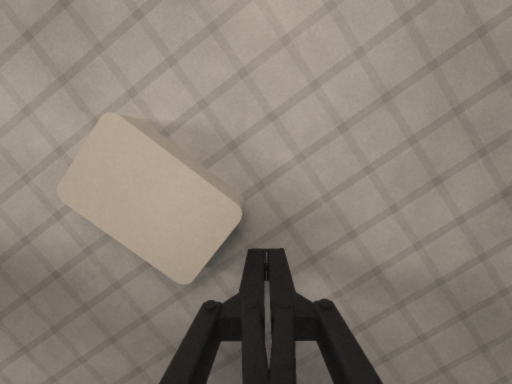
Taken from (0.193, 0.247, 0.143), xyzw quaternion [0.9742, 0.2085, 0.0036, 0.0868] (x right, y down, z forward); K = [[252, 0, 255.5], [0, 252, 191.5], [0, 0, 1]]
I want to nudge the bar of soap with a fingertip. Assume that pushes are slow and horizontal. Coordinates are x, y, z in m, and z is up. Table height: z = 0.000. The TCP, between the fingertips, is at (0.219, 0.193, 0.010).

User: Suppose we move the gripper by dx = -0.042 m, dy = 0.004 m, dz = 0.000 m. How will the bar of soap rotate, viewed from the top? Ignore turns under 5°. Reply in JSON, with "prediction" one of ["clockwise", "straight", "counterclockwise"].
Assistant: {"prediction": "straight"}

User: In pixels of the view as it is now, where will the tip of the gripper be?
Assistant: (198, 219)

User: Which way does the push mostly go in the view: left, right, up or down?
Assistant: left

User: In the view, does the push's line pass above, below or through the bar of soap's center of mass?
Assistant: Through it
